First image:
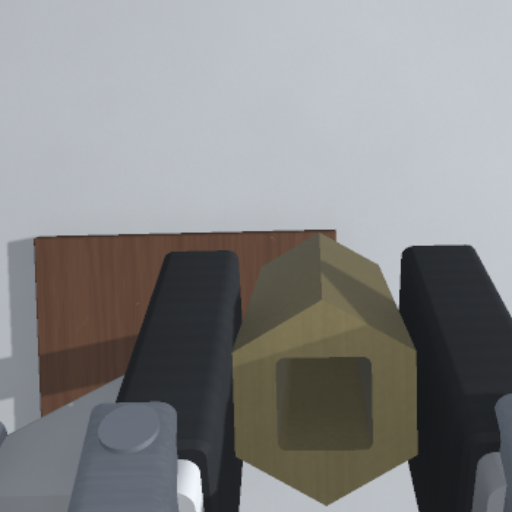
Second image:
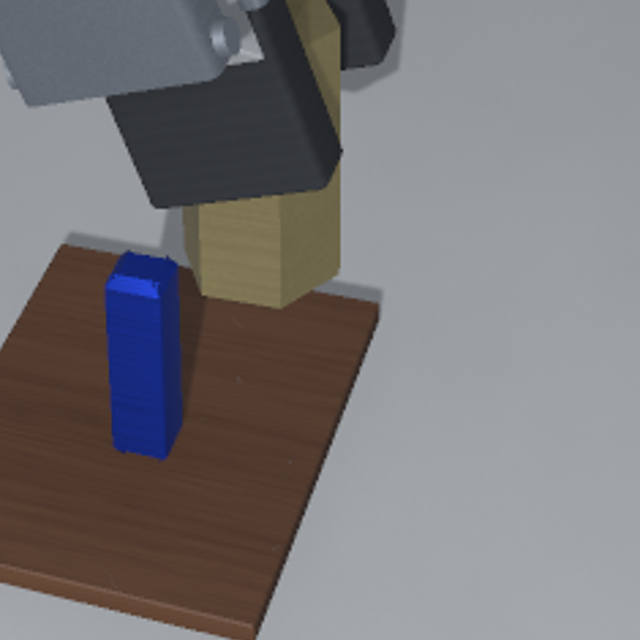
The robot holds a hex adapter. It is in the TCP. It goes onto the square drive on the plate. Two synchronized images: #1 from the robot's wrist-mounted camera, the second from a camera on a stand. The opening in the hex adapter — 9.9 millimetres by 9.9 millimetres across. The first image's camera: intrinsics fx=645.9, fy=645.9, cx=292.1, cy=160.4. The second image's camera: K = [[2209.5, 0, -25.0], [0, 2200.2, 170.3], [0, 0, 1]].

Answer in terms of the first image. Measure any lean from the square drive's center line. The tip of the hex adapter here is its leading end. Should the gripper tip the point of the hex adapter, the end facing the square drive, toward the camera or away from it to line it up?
Away from it

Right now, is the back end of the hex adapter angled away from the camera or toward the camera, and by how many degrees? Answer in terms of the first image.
Away from the camera, 1.9 degrees

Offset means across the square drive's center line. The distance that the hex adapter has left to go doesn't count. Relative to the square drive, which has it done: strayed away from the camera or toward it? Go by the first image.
toward

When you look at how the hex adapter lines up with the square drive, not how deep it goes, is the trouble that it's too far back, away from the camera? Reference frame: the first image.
No
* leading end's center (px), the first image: (320, 298)
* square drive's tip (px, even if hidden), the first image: (190, 396)
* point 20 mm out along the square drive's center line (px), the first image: (173, 442)
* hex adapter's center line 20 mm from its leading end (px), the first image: (322, 340)
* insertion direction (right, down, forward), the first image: [0.00, -0.04, 1.00]
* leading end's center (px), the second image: (260, 262)
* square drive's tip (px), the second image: (141, 266)
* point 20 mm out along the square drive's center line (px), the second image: (136, 164)
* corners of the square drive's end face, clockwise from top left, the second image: (125, 247), (172, 256), (156, 286), (109, 277)
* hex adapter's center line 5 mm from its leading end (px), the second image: (260, 233)
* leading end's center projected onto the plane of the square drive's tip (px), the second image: (260, 410)
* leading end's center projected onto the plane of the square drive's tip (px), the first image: (314, 264)
